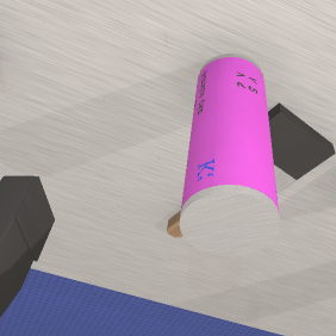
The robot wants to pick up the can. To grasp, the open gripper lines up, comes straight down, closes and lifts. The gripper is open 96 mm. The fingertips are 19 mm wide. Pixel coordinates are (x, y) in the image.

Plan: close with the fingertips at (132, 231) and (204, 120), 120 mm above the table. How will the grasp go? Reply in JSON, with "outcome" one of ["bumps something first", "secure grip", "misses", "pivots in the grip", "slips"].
{"outcome": "misses"}
